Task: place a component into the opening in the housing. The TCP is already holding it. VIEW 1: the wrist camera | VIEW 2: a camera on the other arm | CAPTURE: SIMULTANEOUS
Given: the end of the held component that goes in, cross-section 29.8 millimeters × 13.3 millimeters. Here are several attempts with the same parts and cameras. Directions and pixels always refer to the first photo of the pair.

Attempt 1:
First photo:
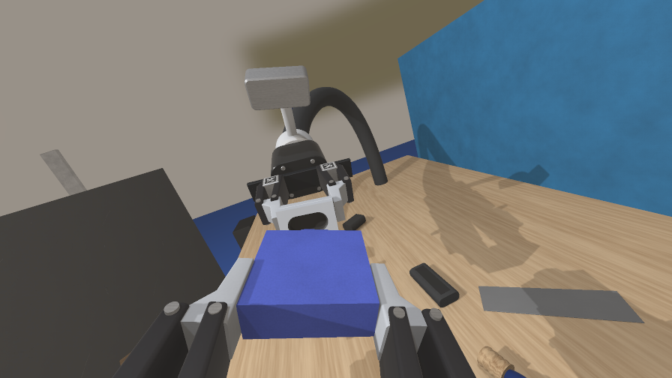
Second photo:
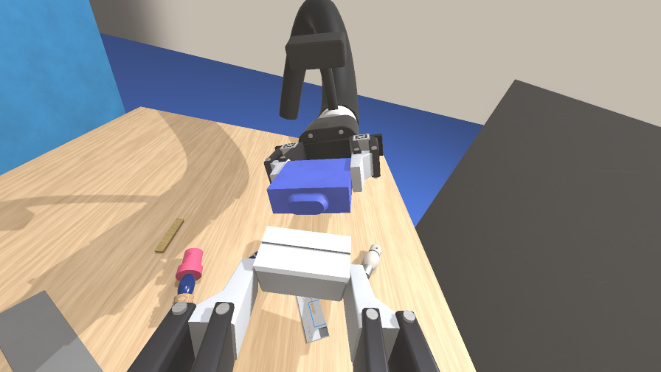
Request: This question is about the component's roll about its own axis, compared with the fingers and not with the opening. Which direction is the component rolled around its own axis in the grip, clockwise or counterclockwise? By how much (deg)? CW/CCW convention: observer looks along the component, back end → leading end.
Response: counterclockwise, 3°
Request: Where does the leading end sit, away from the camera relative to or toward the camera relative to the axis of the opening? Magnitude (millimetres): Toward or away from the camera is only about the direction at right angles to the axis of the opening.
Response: toward, 1.4 mm
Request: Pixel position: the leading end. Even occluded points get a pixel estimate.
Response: (314, 236)

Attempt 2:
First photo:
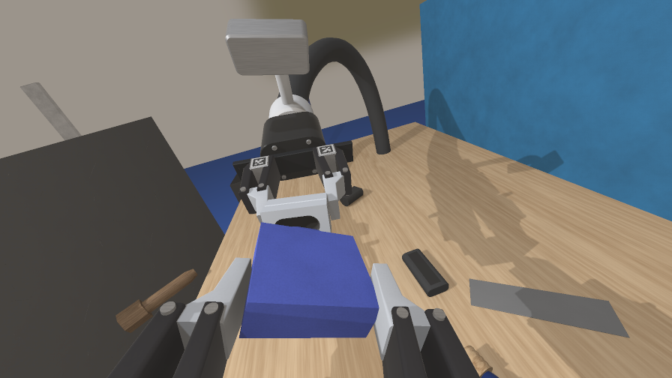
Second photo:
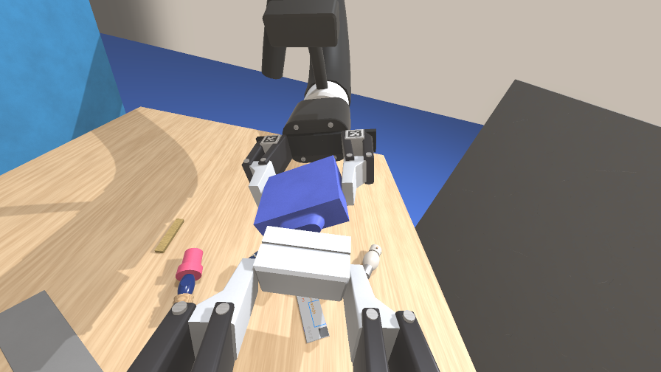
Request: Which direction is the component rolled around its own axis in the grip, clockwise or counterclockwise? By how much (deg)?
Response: clockwise, 13°
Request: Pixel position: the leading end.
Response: (304, 234)

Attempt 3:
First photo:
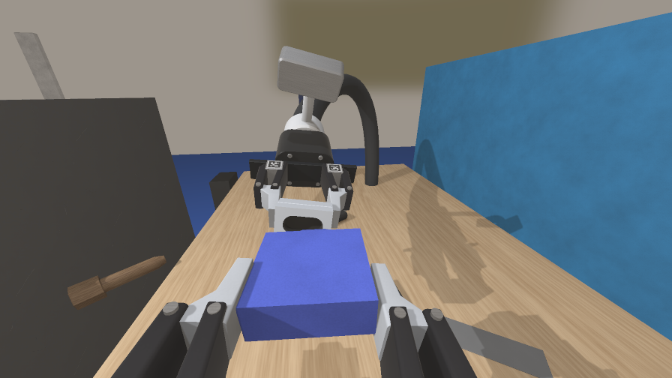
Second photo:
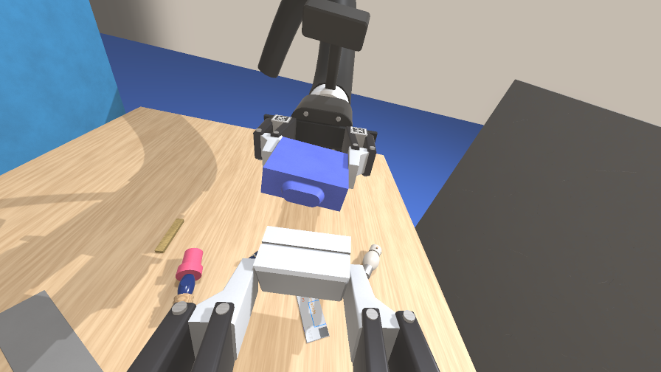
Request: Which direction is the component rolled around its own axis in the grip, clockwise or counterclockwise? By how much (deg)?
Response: counterclockwise, 7°
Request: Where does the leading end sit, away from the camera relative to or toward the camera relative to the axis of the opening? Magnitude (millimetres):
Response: toward, 6.9 mm
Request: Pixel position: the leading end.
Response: (314, 236)

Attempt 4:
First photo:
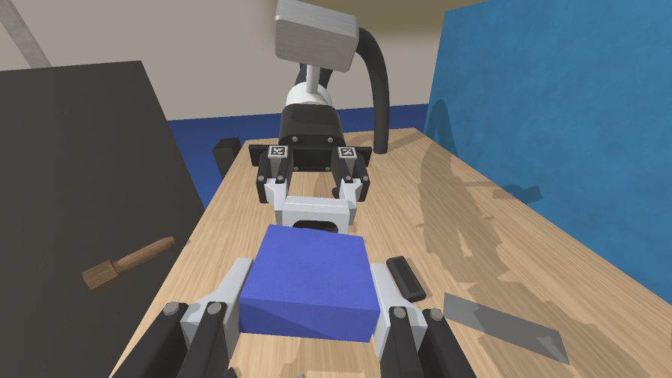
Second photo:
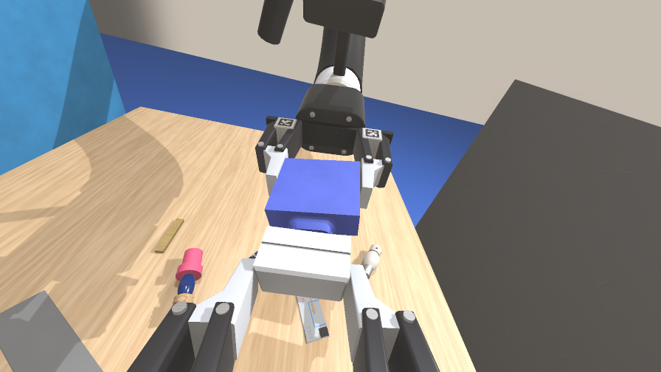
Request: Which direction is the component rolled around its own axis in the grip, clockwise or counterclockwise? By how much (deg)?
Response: clockwise, 6°
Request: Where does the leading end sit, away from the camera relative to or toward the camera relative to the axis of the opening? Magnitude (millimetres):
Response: 0.0 mm
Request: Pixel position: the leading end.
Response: (315, 236)
